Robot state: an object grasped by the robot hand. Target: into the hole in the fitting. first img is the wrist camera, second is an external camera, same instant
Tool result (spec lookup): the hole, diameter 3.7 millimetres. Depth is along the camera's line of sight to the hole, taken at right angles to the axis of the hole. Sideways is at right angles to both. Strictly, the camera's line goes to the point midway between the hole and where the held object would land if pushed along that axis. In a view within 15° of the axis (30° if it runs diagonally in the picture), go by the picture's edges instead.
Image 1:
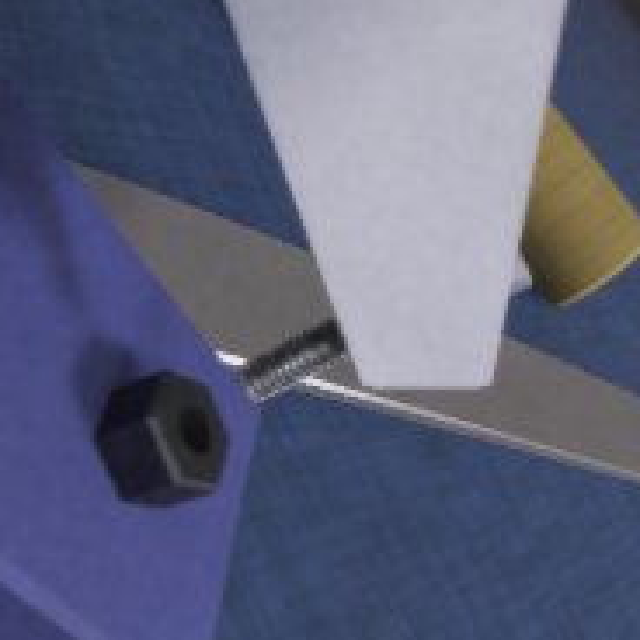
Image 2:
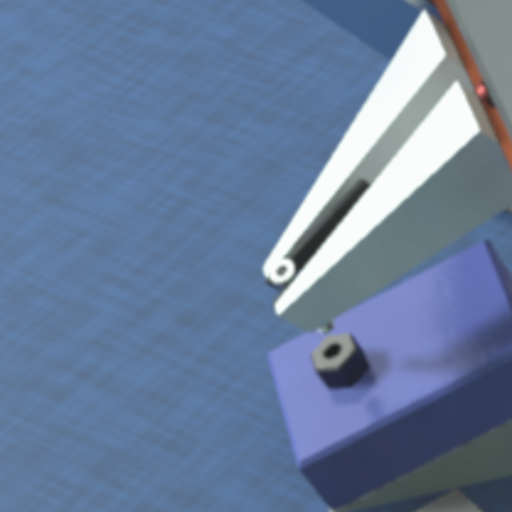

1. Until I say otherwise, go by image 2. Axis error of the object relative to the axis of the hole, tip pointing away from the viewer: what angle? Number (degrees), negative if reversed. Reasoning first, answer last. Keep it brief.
If it were straight, the object would be seen about 51° from end-on
It's seen about 38° from end-on
Its back end leans 51 - 38 = 13° toward the viewer, so its tip points away from the viewer
=> +13

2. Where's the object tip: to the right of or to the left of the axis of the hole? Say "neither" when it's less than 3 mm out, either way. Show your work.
Tip at [327, 326], hole at [332, 351]
Gap along the axis ≈ 5.8 mm
Pushed straight in, it lands at [342, 347]
Its miss has a component of 9.9 px to the right
Scale that way ≈ 5.71 px/mm
Offset = 9.9 / 5.71 = 1.7 mm
=> neither

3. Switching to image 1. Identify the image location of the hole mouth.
[195, 429]

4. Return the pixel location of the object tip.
[249, 384]

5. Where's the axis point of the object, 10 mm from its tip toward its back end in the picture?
[382, 315]

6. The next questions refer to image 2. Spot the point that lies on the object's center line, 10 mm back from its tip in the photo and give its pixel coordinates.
[304, 298]

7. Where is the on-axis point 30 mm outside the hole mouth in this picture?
[251, 238]

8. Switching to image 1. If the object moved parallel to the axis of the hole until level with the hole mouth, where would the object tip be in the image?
[181, 409]
